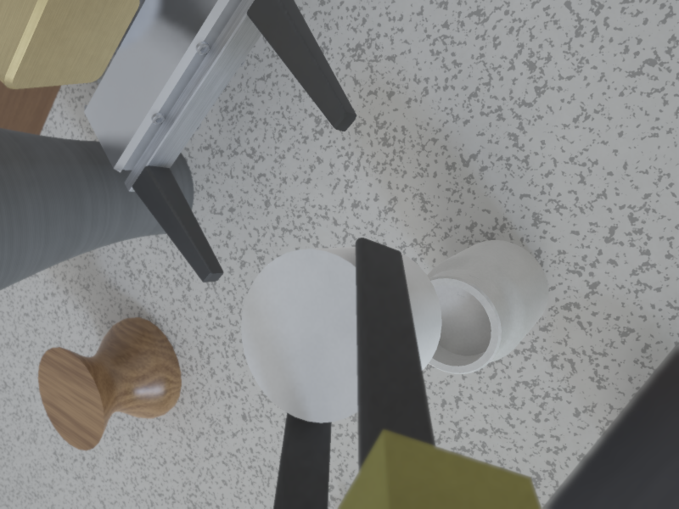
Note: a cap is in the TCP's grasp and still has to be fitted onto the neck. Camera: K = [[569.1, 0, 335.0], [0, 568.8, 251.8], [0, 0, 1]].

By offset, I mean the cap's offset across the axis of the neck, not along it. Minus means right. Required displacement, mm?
-7 mm
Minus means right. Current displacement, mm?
7 mm
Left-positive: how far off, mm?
7 mm
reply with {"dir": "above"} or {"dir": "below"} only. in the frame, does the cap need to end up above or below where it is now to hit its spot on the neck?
{"dir": "below"}
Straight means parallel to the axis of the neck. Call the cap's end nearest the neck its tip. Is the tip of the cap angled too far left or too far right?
Too far left
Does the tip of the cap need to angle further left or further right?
Further right
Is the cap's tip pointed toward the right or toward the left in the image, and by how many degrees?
Toward the left, 2.9°
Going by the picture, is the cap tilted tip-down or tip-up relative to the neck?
tip-down
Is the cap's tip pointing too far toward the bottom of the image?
Yes
